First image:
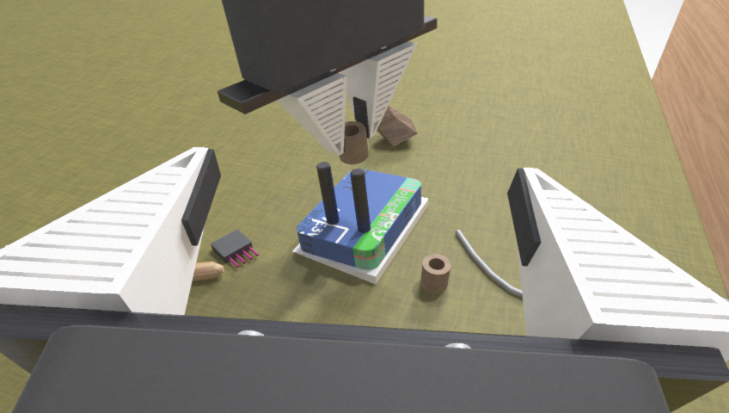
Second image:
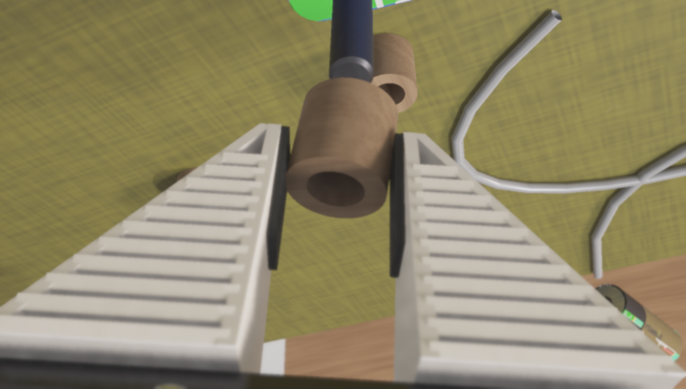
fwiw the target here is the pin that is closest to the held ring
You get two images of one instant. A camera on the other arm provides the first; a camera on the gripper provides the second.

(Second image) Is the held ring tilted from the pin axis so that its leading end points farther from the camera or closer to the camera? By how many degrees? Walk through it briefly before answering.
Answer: Leading end at (350, 110)
10 mm back along its center line: (342, 153)
If it were straight, that would be at (350, 149)
The difference has a component of 5.0 px farther from the camera
At about 4.13 px/mm, that's 5.0 / 4.13 = 1.2 mm
Its back end leans asin(1.2 / 10) = 7° that way, so its leading end points closer to the camera
Final answer: 7° closer

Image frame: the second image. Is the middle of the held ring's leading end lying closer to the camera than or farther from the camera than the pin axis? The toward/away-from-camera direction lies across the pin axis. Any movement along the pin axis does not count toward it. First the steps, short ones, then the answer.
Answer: The second image: leading end at (350, 110), pin at (351, 77)
The first image: leading end at (353, 155), pin at (357, 171)
Let g be the gap along the axis, d the offset away from the second image's camera, and s the offset to the right in the second image
s ≈ 0.0 mm
In the second image it looks 6.0 mm out along the axis: 0.62 g + 0.78 d = 6.0
In the first image it looks 9.7 mm out along the axis: 0.85 g - 0.39 d + 0.34 s = 9.7
Solving: g = 10.9 mm, d = -1.0 mm
Final answer: closer

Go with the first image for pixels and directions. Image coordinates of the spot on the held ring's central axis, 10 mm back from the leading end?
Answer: (351, 141)

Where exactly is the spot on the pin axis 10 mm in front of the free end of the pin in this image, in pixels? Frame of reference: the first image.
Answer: (355, 156)

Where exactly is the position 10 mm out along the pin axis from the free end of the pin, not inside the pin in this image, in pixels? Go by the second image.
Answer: (350, 111)

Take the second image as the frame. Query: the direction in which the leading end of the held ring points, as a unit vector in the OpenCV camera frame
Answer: [0.15, -0.81, 0.56]

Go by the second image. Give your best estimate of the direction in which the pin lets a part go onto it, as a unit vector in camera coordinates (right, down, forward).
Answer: [0.02, -0.75, 0.66]

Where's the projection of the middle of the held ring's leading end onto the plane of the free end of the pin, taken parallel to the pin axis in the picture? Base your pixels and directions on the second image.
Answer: (351, 73)

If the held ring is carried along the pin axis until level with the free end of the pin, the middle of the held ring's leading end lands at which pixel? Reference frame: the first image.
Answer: (355, 170)
